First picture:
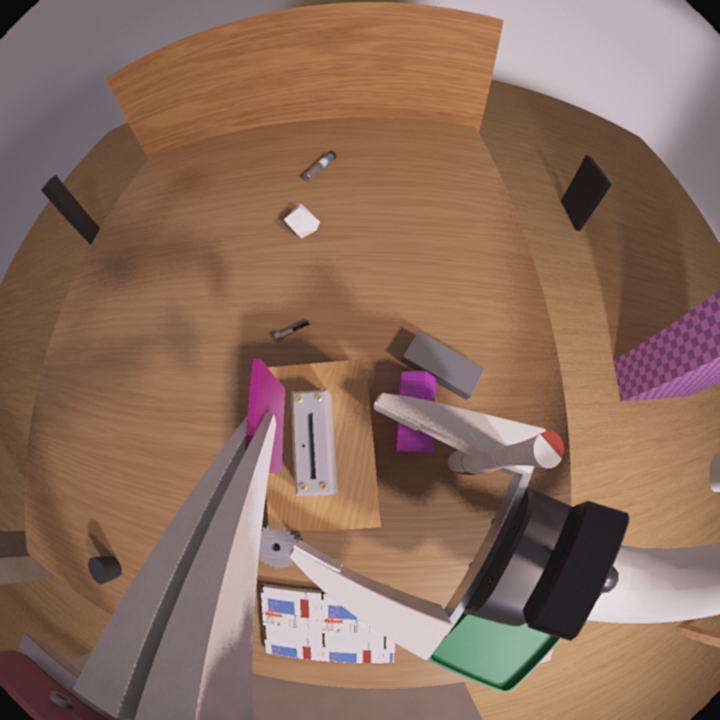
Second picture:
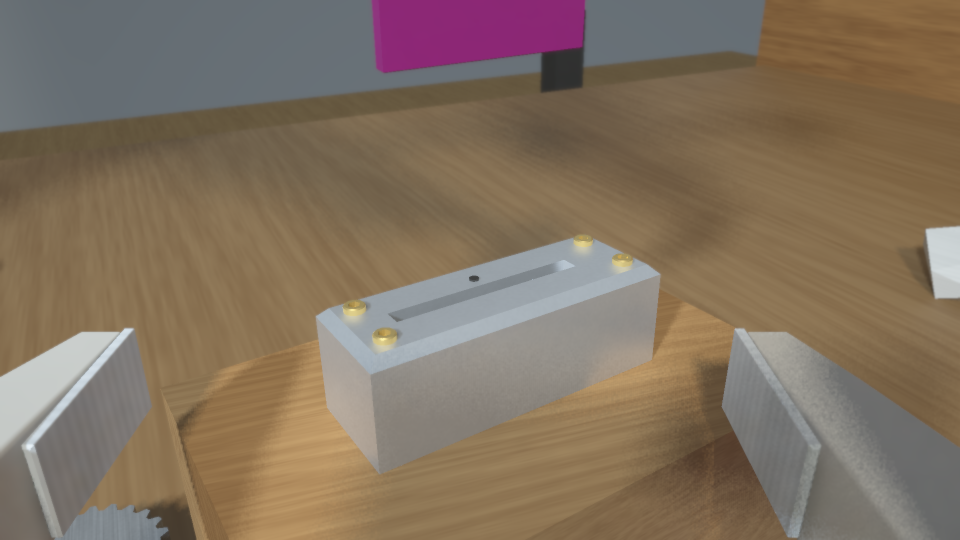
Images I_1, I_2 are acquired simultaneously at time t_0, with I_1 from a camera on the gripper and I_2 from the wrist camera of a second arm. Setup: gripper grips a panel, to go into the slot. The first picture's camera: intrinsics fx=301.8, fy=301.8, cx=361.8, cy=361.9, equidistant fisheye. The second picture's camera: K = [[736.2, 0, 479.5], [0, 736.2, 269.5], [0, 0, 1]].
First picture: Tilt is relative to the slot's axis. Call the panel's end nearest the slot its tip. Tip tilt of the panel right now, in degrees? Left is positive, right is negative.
+3.5°
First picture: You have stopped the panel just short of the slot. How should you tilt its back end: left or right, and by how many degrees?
Left, 3.5°
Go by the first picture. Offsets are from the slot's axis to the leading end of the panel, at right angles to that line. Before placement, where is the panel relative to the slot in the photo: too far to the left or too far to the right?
It's too far to the left.
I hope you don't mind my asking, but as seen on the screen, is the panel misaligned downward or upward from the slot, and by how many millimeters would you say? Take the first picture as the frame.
Upward, 4.1 mm
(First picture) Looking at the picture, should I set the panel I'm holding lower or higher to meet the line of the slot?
lower
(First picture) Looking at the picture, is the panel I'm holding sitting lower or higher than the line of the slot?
higher
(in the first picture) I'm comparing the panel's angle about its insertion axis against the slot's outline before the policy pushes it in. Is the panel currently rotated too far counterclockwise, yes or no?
No.
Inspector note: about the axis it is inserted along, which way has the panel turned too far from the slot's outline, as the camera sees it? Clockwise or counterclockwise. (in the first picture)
clockwise
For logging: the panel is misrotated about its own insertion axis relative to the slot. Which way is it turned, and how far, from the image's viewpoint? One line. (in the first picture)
clockwise 4.4 degrees
